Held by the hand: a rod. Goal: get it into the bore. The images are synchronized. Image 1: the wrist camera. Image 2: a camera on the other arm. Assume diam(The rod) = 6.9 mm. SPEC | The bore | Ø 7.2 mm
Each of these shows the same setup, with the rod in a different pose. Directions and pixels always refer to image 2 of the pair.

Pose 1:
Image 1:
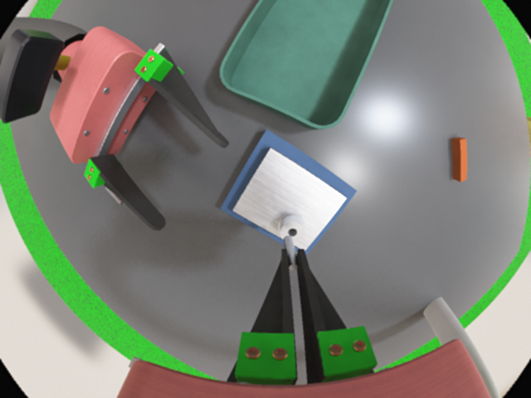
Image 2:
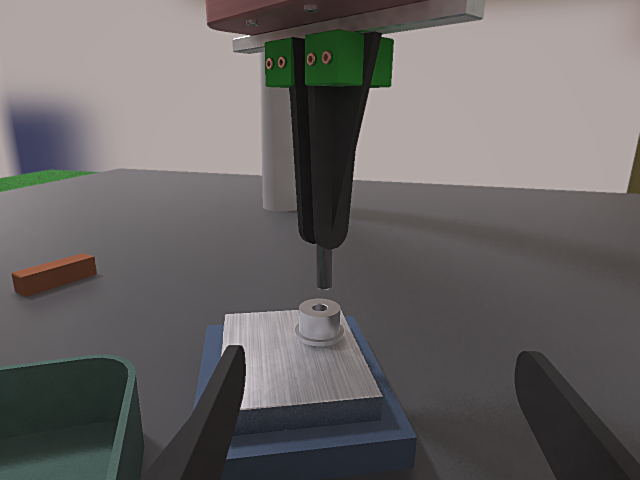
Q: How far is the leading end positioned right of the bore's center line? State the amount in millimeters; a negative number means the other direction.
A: 2
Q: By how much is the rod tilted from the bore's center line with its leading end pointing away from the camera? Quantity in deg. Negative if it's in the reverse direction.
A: -3
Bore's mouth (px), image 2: (319, 307)
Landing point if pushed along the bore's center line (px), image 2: (323, 311)

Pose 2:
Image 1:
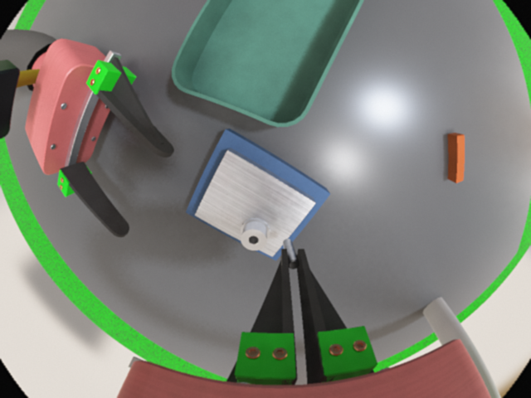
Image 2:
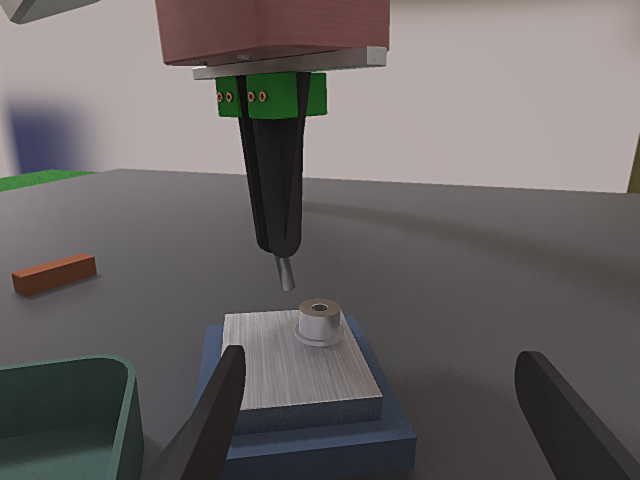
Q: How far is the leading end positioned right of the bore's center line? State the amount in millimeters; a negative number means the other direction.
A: -15
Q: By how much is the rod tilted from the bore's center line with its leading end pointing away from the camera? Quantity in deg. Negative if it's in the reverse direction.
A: 4
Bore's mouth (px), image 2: (319, 307)
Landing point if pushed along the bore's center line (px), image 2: (289, 290)

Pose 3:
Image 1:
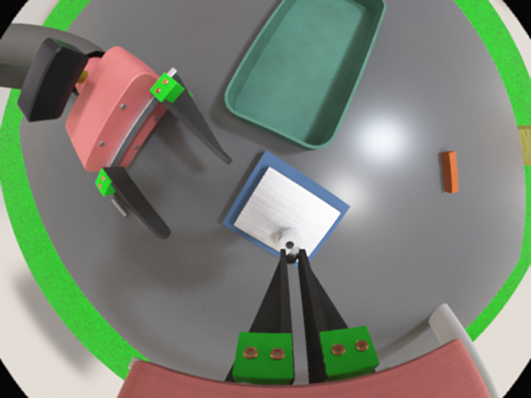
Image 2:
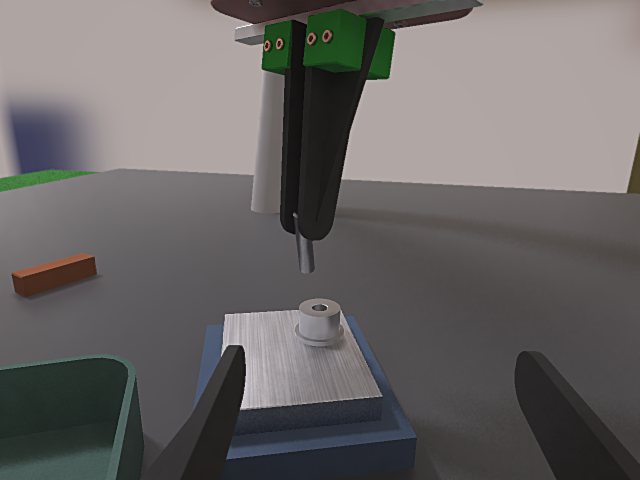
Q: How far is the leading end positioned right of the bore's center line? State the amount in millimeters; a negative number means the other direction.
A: -6
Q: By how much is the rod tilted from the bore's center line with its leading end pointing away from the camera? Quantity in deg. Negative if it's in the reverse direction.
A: 22
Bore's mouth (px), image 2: (319, 307)
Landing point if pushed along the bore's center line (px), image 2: (307, 307)
